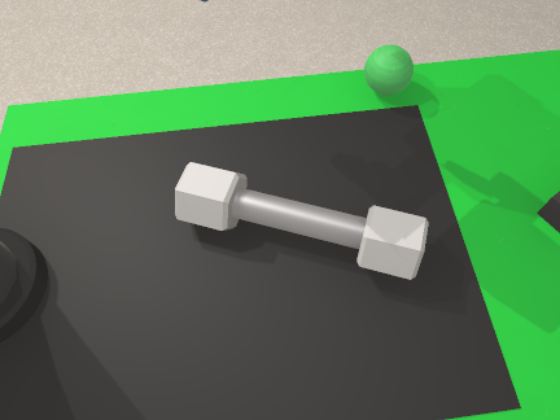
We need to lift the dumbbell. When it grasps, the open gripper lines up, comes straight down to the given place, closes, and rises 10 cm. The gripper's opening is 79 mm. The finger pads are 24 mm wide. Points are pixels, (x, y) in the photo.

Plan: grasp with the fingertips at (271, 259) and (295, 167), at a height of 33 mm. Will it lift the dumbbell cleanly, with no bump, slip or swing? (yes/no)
no
